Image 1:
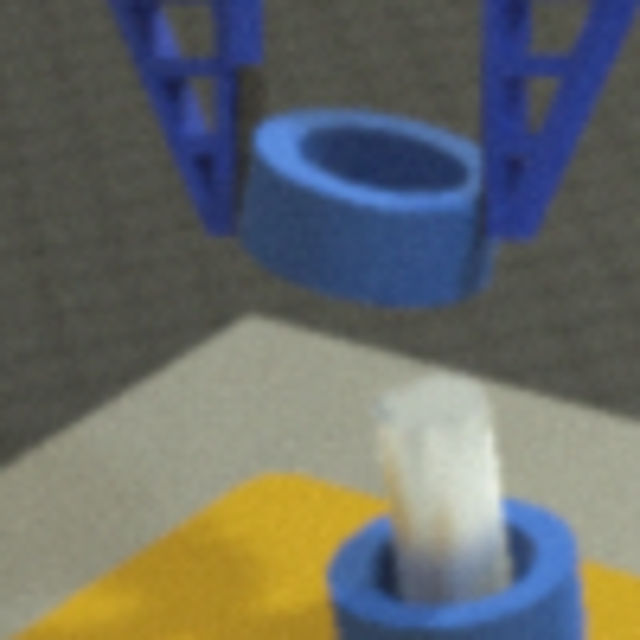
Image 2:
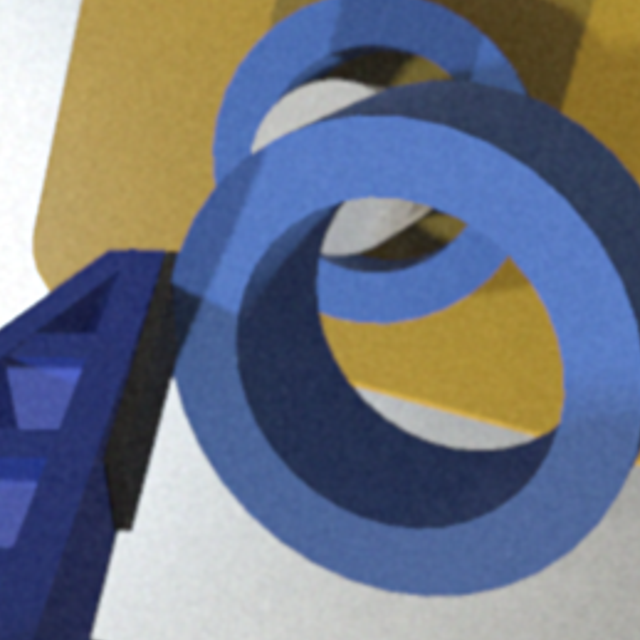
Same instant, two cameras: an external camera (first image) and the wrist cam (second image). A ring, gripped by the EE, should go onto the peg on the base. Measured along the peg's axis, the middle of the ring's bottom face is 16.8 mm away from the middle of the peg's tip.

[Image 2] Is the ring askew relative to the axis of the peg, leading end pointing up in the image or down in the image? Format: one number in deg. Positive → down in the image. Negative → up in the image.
-11
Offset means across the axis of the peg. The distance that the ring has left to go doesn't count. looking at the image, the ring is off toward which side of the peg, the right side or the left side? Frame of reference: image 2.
the right side
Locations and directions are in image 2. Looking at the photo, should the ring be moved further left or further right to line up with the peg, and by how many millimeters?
Further left, 12.5 mm
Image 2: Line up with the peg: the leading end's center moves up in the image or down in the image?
up
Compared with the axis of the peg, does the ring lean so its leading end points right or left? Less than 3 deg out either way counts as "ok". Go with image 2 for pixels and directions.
right
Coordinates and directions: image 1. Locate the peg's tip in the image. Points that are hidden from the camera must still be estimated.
(430, 402)
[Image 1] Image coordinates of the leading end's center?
(364, 254)
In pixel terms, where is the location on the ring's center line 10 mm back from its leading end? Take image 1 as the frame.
(378, 189)
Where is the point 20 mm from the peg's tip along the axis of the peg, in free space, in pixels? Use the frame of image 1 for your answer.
(413, 275)
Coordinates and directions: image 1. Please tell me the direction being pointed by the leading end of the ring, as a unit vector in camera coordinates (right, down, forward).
[-0.25, 0.91, 0.33]
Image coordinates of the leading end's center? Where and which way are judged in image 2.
(460, 305)
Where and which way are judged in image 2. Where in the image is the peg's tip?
(335, 168)
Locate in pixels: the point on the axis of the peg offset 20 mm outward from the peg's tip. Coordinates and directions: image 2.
(292, 177)
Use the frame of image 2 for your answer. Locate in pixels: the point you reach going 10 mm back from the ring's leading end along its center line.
(416, 348)
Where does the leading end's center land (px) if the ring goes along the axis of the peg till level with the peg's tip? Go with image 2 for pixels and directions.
(474, 281)
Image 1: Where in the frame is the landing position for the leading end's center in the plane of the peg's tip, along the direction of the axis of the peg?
(379, 359)
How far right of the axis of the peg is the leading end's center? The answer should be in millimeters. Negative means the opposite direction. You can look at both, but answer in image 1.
-6.2
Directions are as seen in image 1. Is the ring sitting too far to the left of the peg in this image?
Yes
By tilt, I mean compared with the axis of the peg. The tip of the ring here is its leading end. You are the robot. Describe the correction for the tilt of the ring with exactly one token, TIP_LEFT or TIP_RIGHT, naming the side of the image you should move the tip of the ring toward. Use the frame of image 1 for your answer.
TIP_RIGHT
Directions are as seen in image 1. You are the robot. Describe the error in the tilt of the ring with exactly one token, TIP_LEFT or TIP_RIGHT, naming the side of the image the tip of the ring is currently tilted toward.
TIP_LEFT
